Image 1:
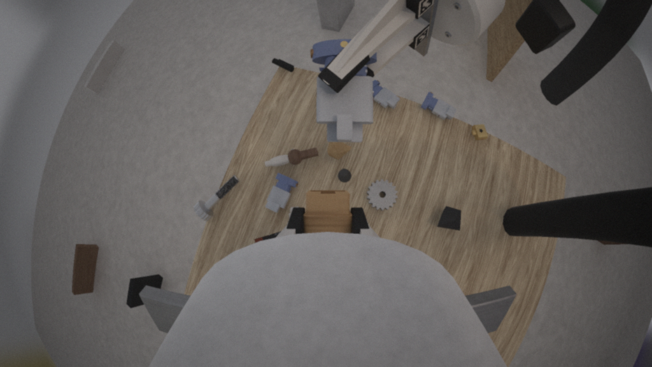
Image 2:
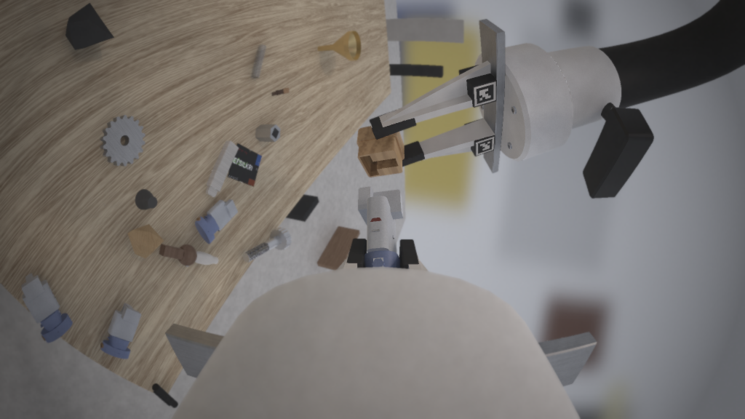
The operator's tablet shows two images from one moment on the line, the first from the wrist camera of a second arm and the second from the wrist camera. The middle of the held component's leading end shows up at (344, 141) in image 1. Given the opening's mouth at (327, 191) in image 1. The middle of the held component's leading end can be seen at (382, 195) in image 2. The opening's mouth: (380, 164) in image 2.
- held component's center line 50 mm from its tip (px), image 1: (344, 60)
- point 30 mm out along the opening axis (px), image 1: (327, 141)
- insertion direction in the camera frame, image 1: [0.00, 1.00, 0.06]
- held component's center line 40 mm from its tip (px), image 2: (383, 264)
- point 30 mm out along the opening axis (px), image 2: (379, 205)
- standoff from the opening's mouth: 29.7 mm
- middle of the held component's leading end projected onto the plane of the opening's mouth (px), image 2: (383, 154)
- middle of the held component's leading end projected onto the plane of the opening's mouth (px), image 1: (344, 192)
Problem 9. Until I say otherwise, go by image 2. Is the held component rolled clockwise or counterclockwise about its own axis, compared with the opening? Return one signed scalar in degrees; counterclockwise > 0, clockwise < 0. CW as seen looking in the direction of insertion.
-4
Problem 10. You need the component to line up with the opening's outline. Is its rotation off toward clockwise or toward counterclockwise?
It's off toward clockwise.
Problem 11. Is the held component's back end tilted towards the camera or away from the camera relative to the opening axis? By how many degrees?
towards, 1°
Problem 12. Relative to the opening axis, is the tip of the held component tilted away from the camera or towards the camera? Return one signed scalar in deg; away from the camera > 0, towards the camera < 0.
+1
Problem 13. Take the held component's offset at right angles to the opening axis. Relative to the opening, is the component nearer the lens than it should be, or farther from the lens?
Nearer
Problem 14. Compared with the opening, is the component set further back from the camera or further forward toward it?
Further forward
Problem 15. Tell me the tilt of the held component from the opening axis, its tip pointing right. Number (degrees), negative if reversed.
-3
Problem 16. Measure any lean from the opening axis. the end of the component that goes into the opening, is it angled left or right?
left
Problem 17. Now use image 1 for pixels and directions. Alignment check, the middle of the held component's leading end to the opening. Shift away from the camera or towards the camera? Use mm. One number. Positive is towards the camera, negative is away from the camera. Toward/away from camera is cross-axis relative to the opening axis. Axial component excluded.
-4.0
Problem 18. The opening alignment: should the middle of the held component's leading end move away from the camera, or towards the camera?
away
